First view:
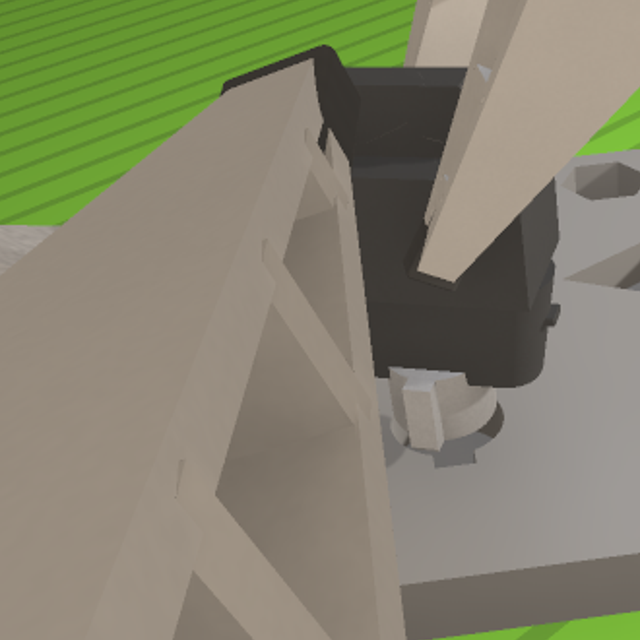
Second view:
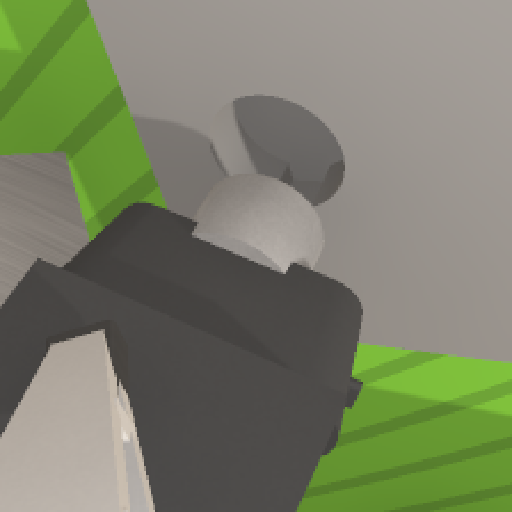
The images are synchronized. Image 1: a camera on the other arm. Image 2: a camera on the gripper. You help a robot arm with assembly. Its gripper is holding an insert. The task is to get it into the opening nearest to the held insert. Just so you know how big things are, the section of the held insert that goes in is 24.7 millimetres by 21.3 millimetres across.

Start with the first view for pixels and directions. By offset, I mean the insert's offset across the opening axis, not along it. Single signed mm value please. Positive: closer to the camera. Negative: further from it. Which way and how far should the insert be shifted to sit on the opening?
-7.5

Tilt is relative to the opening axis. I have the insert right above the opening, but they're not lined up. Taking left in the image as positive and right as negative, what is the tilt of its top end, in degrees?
2°

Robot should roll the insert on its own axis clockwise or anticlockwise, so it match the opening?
anticlockwise
